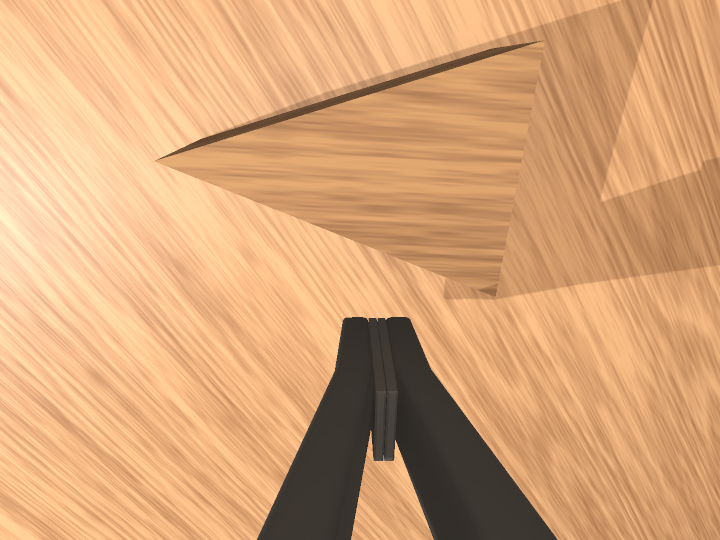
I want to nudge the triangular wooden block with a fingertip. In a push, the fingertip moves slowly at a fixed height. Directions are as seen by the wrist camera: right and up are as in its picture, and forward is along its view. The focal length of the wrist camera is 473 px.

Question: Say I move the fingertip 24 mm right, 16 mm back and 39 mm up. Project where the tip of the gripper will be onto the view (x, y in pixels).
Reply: (465, 211)

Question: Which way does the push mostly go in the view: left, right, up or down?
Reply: up

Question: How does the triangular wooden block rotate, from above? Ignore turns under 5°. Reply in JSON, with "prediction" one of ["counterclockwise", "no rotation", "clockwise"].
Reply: {"prediction": "counterclockwise"}
